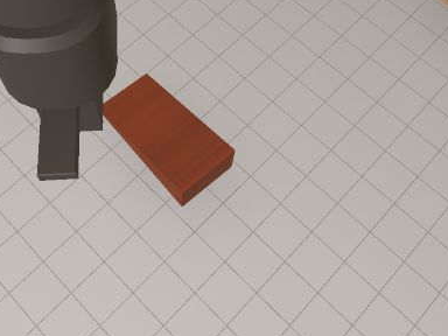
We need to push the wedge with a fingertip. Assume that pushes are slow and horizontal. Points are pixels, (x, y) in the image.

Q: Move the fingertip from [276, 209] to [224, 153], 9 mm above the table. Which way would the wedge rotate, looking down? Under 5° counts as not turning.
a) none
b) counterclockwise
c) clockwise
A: b
